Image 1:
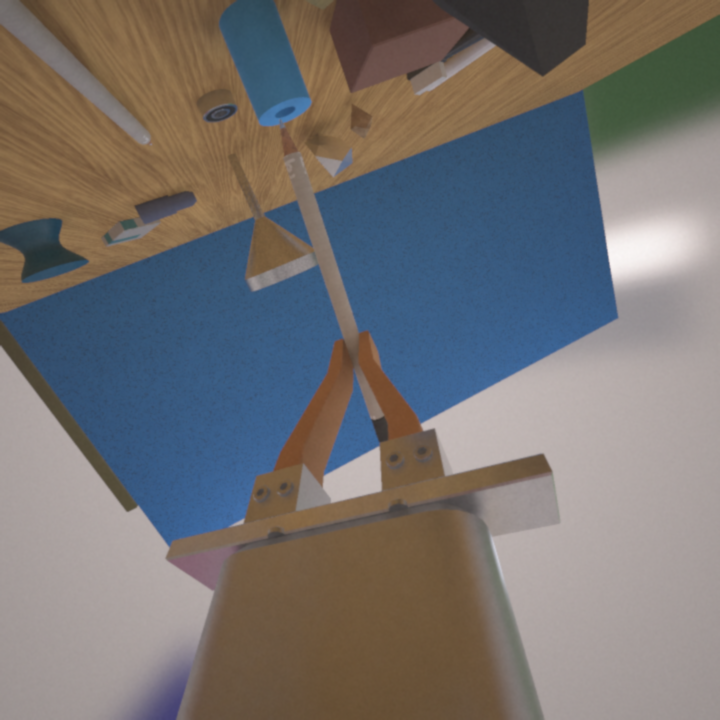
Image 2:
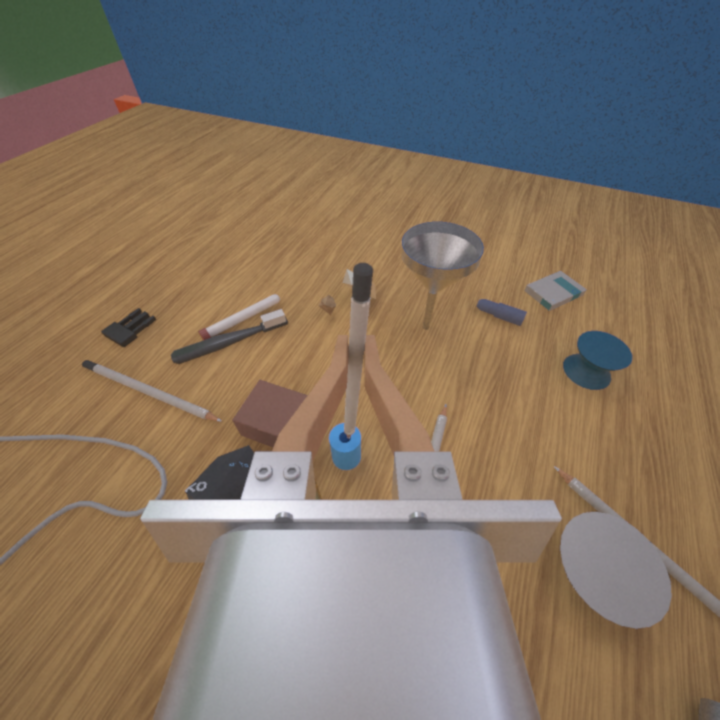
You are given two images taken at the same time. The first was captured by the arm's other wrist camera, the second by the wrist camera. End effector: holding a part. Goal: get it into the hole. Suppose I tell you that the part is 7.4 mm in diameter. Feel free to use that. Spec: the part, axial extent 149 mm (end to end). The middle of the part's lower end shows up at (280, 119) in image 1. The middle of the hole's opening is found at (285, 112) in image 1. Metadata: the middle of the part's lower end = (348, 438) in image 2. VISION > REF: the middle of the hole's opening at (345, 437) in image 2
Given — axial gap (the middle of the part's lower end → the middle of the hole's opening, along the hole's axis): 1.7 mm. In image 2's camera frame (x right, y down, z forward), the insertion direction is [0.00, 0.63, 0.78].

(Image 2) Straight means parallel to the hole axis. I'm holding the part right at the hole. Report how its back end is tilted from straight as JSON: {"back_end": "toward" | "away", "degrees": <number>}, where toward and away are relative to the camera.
{"back_end": "toward", "degrees": 3}

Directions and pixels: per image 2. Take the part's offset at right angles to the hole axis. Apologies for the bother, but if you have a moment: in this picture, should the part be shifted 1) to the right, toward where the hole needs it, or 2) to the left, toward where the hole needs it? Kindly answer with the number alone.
2

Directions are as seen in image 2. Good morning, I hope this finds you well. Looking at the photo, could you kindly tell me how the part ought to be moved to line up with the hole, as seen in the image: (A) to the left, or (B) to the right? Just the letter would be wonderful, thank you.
A

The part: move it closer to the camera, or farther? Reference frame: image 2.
Farther

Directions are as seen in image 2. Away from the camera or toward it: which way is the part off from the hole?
toward

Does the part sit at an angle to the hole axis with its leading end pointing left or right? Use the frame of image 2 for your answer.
Left

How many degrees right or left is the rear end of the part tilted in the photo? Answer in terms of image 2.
4° right.
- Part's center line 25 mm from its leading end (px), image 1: (302, 186)
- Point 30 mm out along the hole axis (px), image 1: (316, 190)
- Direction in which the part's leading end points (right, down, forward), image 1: [-0.30, -0.91, -0.29]
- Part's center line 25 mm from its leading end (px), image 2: (350, 421)
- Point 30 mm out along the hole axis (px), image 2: (343, 415)
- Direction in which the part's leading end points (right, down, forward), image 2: [-0.07, 0.59, 0.80]
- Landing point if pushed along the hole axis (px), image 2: (348, 439)
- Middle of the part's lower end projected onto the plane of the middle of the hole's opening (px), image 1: (278, 114)

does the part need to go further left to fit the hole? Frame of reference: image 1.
no

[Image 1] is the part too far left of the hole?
yes
